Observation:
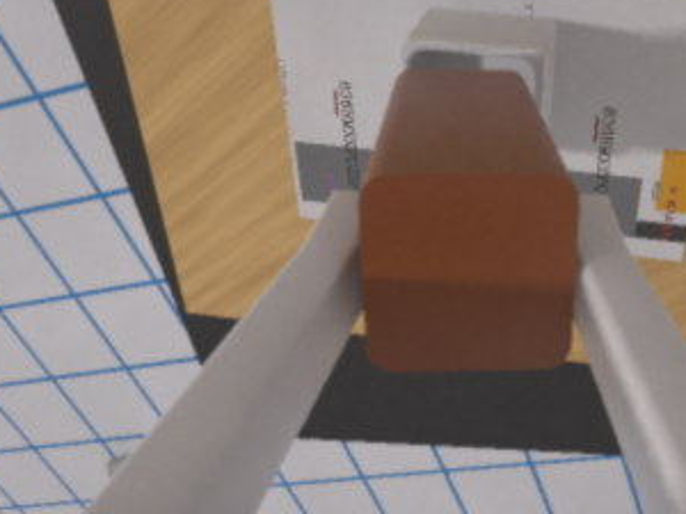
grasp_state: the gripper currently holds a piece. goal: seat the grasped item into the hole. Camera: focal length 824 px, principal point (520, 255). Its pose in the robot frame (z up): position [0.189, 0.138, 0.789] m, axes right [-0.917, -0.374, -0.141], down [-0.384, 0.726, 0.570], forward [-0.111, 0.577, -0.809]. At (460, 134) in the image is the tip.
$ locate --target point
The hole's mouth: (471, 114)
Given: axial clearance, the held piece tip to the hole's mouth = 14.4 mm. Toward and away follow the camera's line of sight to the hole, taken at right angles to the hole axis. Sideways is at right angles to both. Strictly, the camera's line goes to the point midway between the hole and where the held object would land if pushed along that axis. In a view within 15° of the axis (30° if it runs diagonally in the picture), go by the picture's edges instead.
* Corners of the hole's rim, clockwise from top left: (408, 49), (535, 61), (529, 174), (412, 162)
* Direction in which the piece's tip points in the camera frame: [-0.08, -0.38, 0.92]
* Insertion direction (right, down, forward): [0.14, -0.57, 0.81]
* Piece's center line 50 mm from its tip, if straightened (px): (414, 240)
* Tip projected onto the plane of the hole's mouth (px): (471, 110)

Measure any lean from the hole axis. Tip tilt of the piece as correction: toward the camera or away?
As correction, the tip should be tilted 17° toward the camera.

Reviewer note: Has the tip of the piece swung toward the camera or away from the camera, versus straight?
The tip has swung 17° away from the camera.

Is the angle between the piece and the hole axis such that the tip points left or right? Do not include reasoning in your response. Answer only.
Left

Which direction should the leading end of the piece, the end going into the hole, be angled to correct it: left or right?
right

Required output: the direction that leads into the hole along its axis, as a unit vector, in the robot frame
[0.00, 0.00, -1.00]

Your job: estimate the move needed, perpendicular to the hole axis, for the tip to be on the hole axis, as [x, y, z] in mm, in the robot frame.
[-0.4, 1.0, 0.0]

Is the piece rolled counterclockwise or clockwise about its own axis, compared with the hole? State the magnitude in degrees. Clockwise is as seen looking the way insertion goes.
Counterclockwise, 1°

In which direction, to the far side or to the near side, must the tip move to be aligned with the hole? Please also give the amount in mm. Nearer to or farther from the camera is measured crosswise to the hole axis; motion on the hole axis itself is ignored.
Far side, 1.0 mm
